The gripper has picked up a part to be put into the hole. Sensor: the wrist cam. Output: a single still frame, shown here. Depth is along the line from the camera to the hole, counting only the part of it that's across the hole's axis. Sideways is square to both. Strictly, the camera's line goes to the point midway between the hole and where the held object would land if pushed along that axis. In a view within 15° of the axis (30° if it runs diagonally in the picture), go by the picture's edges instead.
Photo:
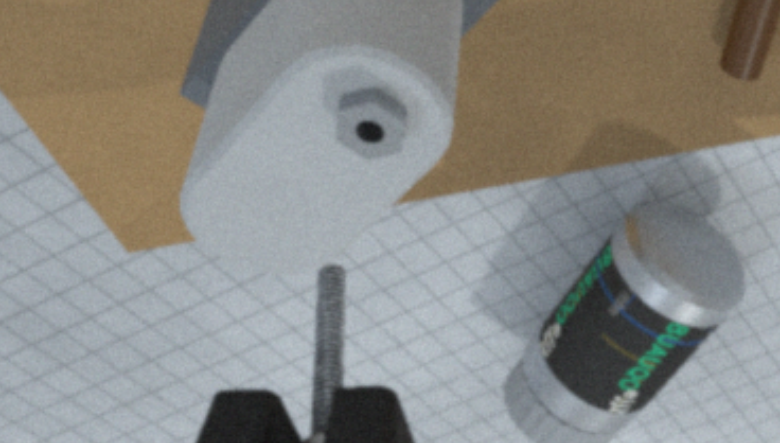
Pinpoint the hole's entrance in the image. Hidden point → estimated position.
(370,132)
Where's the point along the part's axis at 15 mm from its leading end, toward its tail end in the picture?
(328,381)
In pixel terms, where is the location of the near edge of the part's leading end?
(333,262)
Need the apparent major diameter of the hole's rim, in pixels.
30 px
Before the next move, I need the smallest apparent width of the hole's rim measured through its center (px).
22 px
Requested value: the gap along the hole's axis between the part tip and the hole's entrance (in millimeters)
33.1 mm
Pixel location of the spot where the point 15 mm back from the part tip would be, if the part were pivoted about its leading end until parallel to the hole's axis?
(315,376)
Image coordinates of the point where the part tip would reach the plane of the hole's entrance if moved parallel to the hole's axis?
(363,89)
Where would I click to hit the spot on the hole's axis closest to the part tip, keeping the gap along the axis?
(342,314)
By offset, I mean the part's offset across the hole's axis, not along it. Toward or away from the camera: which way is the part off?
Toward the camera
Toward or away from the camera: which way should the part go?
Away from the camera
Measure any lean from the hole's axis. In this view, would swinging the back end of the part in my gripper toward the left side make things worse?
No
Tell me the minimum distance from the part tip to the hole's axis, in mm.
6.5 mm
